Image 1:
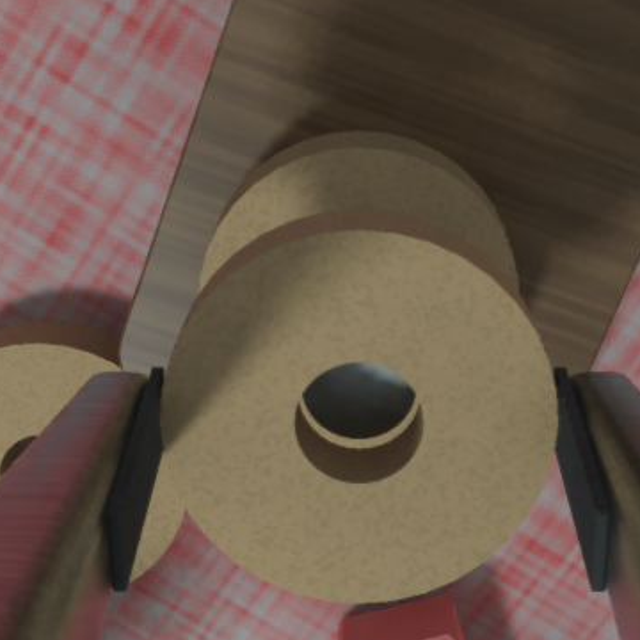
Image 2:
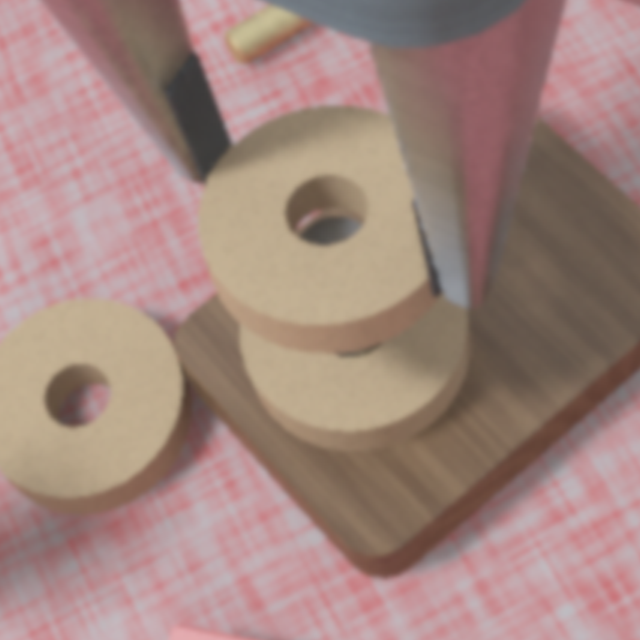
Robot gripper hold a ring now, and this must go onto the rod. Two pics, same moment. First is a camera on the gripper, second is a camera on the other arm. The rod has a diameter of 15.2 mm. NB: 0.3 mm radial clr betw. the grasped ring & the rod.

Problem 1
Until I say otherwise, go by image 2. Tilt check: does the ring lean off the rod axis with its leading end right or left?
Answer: left

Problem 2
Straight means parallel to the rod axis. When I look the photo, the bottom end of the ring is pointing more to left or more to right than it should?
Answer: left

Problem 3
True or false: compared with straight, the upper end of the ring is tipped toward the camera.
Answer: False

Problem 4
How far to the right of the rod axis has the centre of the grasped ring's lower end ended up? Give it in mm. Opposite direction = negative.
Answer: 0

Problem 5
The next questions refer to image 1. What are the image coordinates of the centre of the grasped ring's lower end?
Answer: [359, 391]

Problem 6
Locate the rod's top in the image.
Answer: [359, 386]

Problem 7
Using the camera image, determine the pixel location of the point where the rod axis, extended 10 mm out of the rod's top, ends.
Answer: [358, 416]

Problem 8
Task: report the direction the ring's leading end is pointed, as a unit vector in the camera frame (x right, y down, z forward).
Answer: [0.00, -0.28, 0.96]

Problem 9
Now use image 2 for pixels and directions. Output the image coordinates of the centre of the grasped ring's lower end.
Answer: [332, 242]

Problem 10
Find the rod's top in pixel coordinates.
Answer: [333, 249]

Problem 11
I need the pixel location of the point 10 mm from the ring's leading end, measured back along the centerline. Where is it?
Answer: [327, 214]

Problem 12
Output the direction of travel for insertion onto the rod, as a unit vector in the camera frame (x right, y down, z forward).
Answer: [-0.02, 0.45, 0.89]

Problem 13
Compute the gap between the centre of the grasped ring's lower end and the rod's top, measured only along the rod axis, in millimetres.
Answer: 2 mm

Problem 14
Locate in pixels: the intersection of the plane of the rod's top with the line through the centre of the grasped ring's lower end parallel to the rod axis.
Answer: [334, 248]

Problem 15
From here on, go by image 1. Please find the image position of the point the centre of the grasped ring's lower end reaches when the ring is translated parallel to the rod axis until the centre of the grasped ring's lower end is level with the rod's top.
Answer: [359, 384]

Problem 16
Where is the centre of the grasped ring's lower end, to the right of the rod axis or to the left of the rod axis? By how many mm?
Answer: 0 mm
